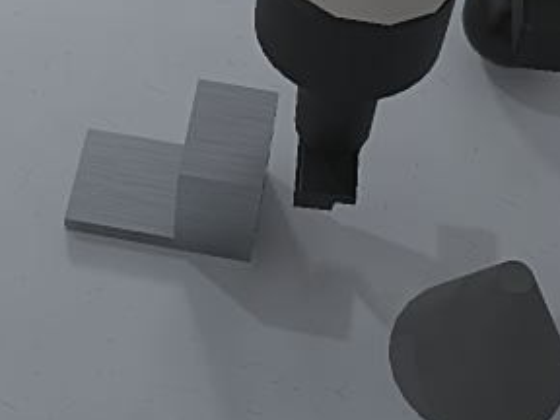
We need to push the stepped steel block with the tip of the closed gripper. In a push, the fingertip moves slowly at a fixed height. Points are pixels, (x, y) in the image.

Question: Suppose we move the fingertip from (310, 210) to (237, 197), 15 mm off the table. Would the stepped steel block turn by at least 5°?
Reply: No
